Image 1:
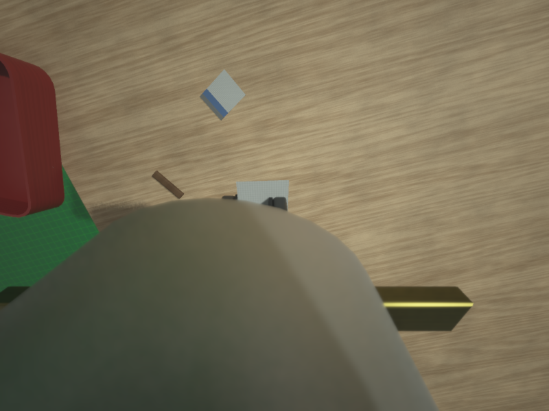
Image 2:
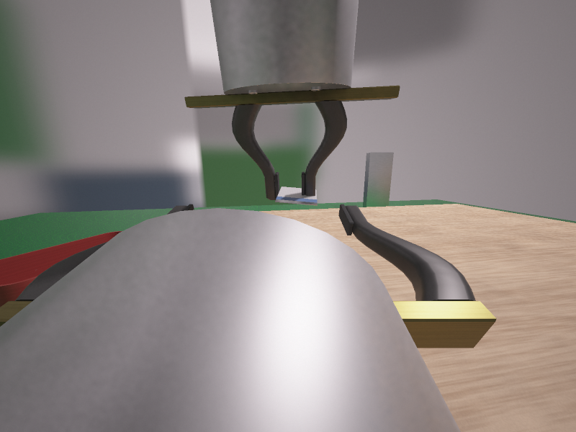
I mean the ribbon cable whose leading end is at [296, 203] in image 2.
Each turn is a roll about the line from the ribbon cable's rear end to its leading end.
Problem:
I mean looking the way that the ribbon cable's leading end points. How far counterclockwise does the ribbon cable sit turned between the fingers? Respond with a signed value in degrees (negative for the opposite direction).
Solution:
5
